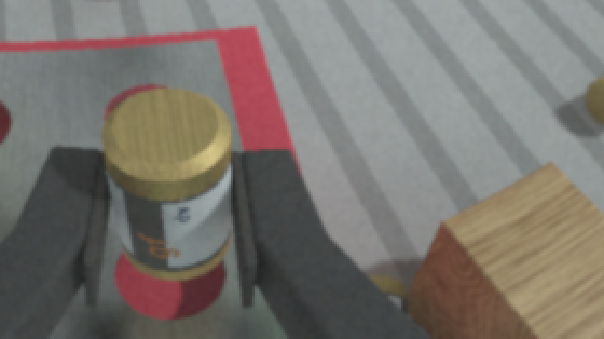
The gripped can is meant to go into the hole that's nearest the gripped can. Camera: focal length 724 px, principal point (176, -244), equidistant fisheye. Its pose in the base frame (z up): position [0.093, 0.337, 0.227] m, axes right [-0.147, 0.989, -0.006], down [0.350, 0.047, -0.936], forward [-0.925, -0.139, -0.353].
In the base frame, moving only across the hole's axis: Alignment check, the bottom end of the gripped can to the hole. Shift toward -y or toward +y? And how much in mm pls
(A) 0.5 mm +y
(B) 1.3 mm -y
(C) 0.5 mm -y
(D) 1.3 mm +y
B
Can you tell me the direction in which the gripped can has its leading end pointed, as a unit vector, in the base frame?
[0.02, 0.05, -1.00]
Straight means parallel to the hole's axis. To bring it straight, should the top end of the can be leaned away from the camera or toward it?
Lean it 2 degrees toward the camera.
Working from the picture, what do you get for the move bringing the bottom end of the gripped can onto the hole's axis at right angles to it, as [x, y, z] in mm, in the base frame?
[-0.2, -1.3, 0.0]
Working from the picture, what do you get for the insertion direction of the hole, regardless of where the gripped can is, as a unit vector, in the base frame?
[0.00, 0.00, -1.00]
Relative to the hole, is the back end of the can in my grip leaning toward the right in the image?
No
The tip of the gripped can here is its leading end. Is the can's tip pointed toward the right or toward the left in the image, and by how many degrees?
Toward the right, 2°
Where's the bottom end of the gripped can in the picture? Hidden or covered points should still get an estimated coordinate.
(175, 240)
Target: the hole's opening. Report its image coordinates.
(170, 273)
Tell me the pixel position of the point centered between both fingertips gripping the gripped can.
(170, 171)
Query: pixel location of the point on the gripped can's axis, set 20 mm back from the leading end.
(170, 183)
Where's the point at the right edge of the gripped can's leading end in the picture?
(220, 238)
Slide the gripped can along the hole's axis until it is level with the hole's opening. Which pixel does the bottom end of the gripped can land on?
(176, 274)
